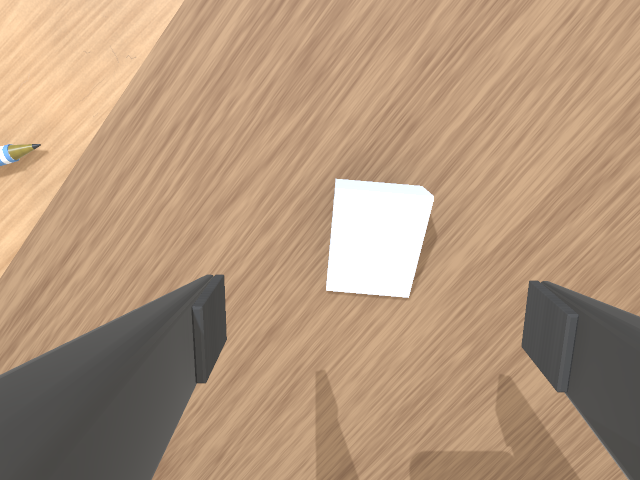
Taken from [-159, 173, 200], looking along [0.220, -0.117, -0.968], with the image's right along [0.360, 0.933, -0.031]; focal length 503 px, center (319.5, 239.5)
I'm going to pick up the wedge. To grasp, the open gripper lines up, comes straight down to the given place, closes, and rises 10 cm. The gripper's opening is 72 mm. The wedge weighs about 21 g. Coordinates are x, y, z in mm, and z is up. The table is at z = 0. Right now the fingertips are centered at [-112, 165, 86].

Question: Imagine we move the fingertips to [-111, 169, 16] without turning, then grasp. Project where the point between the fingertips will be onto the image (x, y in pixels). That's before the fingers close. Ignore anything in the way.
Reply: [372, 237]

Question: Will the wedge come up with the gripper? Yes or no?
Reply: Yes

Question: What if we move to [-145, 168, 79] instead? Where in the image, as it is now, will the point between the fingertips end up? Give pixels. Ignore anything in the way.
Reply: [336, 171]

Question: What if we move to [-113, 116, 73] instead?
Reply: [203, 343]

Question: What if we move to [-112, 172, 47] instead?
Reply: [387, 255]

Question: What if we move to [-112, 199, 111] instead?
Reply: [558, 301]
